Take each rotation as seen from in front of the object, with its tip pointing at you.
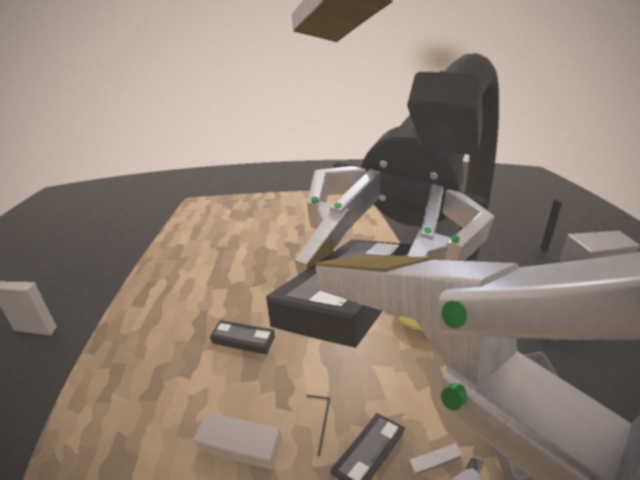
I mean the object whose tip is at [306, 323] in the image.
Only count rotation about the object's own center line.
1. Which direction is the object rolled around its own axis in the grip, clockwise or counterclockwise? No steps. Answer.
counterclockwise
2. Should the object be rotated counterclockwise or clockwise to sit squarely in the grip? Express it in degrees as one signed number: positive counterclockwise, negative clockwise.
-12
